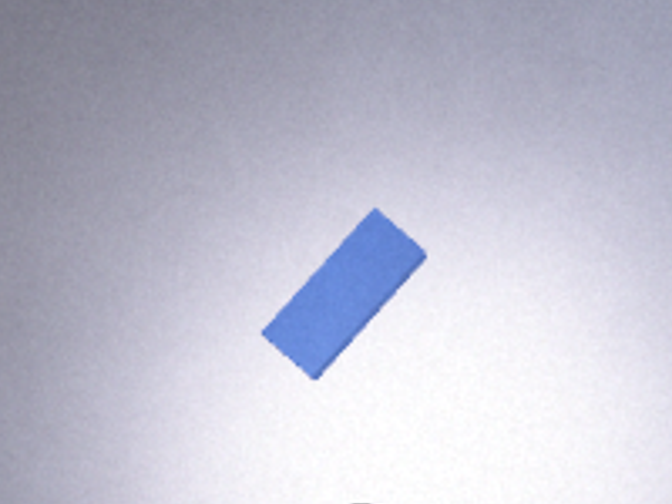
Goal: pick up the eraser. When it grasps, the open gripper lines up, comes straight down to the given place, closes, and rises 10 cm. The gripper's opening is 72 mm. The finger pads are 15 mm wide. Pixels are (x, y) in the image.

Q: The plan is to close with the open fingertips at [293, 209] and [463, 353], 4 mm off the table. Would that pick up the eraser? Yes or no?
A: Yes
